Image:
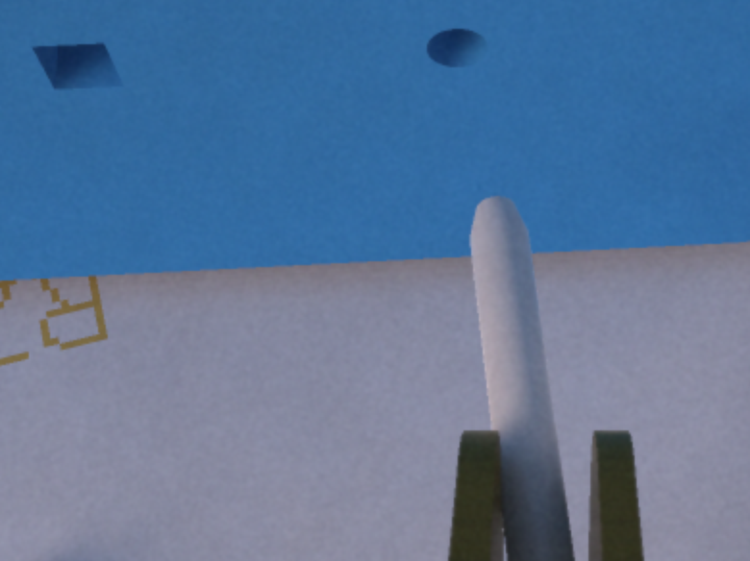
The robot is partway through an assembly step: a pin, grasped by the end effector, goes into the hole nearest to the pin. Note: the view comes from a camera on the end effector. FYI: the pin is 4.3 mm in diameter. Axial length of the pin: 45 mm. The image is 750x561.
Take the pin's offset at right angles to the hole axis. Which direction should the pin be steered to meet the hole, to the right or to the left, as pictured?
It should be steered to the left.

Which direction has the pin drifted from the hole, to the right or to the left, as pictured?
It has drifted to the right.

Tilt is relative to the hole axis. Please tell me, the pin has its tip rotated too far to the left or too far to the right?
Too far to the left.

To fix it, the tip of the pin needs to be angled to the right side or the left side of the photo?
It needs to be angled to the right side.

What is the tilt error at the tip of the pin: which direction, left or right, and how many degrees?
Left, 3°

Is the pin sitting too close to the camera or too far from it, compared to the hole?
Too far

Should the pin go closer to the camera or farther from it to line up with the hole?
Closer

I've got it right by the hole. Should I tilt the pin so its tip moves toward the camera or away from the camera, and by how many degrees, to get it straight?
Tip toward the camera, 7°

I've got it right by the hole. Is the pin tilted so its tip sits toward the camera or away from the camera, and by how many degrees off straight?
Tip away from the camera, 7°
